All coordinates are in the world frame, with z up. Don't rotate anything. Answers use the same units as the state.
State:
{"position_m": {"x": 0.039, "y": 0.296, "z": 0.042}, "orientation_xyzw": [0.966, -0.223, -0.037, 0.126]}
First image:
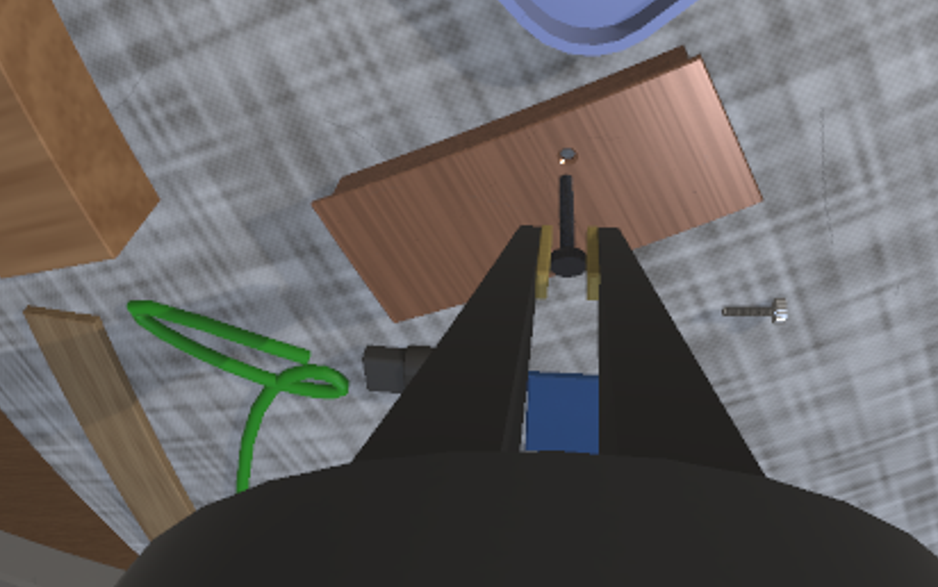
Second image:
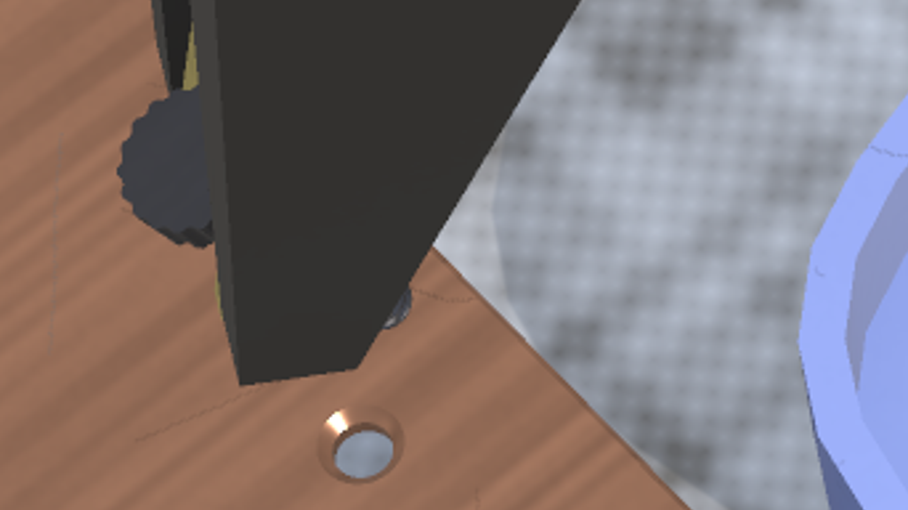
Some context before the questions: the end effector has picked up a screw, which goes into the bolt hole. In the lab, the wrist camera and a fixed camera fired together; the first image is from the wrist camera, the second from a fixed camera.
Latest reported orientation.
[0.966, -0.223, -0.037, 0.126]

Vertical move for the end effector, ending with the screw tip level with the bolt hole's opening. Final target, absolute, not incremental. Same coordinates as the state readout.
{"x": 0.039, "y": 0.296, "z": 0.028}
